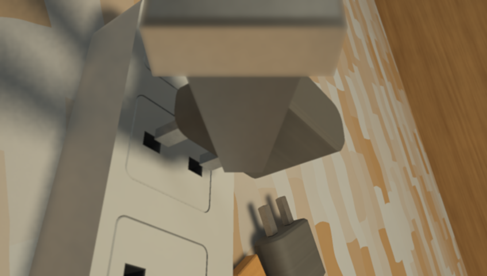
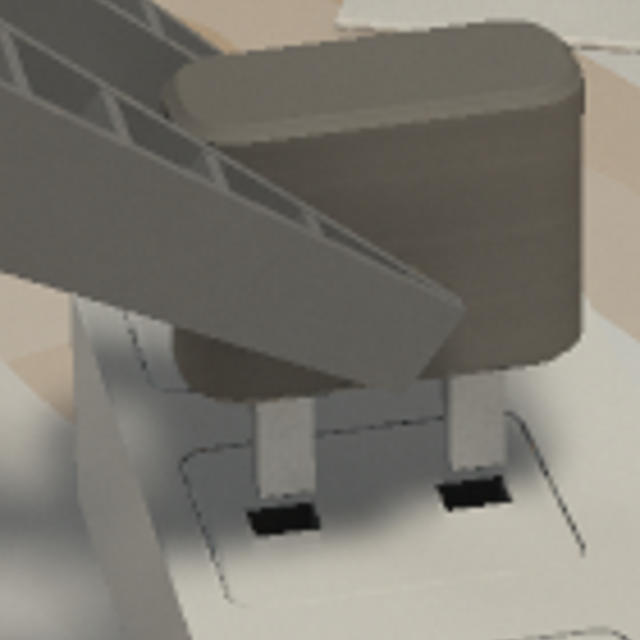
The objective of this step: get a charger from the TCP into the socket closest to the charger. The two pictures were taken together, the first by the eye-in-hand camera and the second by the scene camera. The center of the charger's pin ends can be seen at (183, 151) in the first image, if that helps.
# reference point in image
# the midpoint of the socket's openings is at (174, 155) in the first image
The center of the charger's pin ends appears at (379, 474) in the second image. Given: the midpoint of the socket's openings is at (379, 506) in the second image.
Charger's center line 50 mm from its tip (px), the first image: (307, 100)
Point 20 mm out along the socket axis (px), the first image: (217, 137)
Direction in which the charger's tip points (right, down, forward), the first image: [-0.80, 0.32, 0.51]
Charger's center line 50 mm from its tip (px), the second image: (373, 84)
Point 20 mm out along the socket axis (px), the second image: (378, 355)
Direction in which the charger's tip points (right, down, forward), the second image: [0.02, 0.90, 0.43]
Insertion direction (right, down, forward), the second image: [0.01, 0.90, 0.43]
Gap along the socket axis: 4.3 mm
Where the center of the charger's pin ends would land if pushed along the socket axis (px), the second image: (379, 506)
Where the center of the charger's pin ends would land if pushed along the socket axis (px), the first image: (174, 155)
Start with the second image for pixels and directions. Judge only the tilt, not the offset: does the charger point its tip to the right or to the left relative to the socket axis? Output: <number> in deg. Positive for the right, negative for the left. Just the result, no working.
0
